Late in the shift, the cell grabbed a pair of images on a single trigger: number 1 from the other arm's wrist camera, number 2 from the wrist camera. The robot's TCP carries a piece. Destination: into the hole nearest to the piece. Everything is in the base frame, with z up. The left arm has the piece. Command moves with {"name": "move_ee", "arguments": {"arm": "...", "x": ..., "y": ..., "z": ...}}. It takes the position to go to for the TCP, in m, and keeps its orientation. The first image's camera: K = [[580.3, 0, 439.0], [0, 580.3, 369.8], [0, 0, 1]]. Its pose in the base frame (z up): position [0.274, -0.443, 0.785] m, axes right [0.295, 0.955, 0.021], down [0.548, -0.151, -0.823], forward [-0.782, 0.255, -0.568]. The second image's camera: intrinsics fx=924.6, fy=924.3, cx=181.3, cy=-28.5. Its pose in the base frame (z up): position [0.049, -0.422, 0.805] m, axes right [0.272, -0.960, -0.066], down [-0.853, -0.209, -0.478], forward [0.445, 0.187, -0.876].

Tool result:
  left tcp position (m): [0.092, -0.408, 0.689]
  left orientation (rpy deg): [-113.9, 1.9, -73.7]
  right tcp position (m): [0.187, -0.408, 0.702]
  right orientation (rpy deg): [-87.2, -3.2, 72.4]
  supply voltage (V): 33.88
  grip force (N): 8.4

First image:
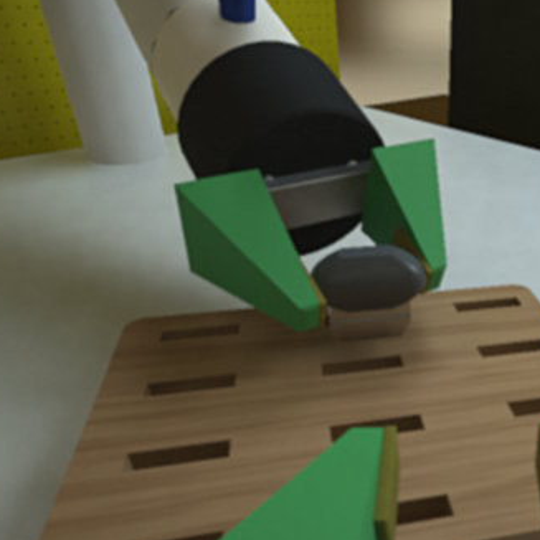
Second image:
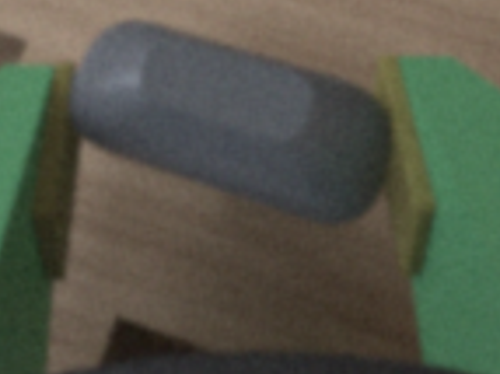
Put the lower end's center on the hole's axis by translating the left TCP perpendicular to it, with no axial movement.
{"name": "move_ee", "arguments": {"arm": "left", "x": 0.101, "y": -0.413, "z": 0.689}}

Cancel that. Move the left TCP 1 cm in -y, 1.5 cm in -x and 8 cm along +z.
{"name": "move_ee", "arguments": {"arm": "left", "x": 0.077, "y": -0.418, "z": 0.769}}
